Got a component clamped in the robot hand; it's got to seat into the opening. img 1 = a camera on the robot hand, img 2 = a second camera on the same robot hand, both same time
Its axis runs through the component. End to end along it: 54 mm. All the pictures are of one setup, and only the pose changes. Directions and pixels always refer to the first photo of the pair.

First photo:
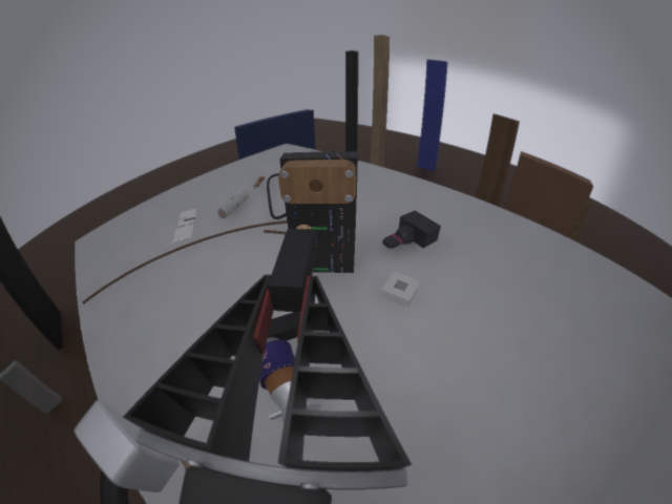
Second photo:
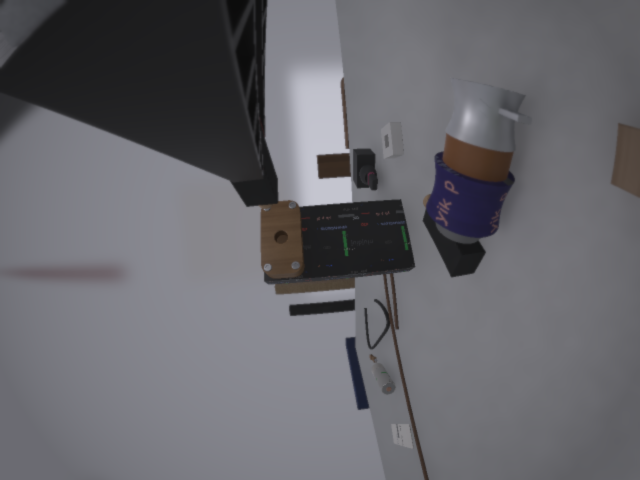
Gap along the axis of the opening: 61.1 mm

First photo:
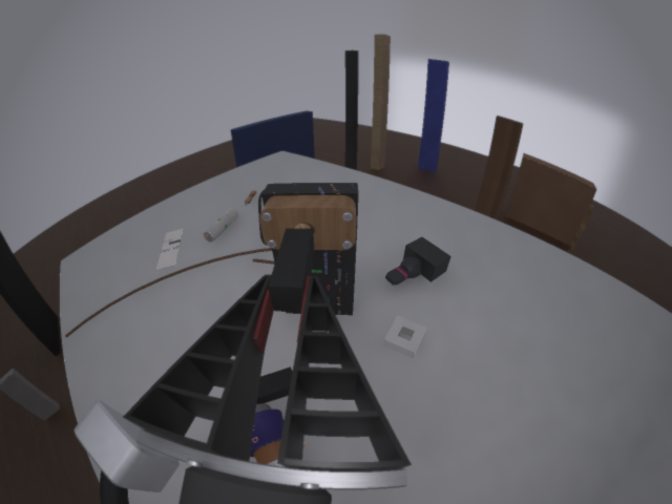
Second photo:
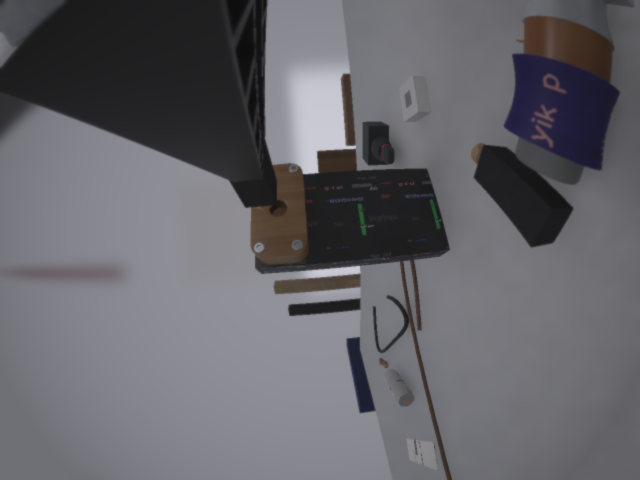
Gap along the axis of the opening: 8.7 mm

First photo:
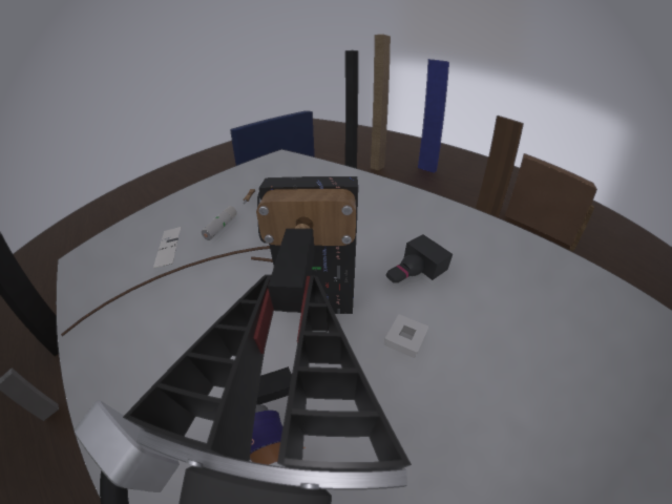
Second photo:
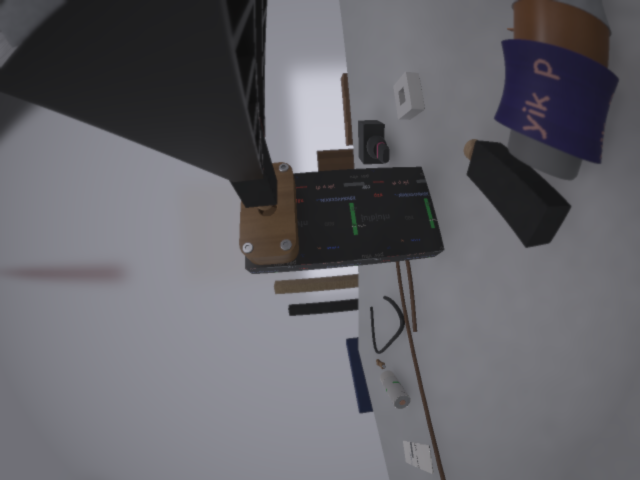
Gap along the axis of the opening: 6.1 mm
